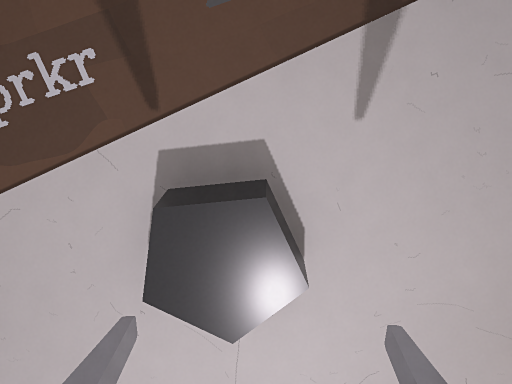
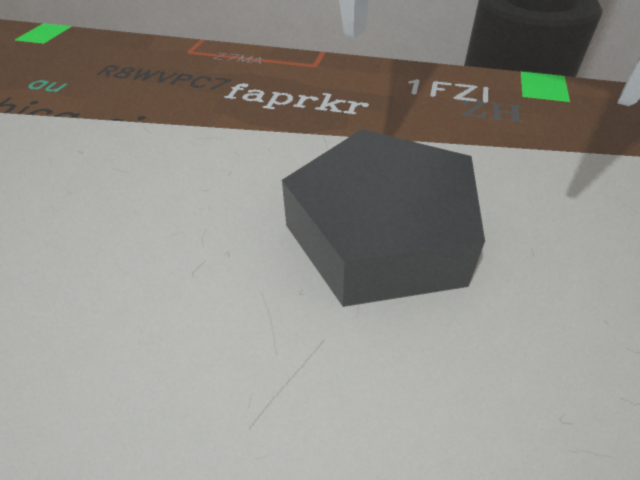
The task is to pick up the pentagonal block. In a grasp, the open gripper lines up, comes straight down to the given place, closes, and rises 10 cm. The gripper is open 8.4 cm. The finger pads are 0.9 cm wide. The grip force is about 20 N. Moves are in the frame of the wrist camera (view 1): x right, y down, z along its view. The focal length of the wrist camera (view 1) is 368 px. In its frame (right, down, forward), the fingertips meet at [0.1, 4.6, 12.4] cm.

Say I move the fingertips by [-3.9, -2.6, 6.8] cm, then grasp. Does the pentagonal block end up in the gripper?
No.

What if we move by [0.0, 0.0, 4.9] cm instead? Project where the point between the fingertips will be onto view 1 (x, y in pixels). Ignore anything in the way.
[259, 290]

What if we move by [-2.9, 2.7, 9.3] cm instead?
[209, 316]

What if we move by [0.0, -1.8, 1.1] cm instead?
[260, 268]

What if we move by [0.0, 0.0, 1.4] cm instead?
[259, 316]

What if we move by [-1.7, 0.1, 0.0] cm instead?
[211, 332]
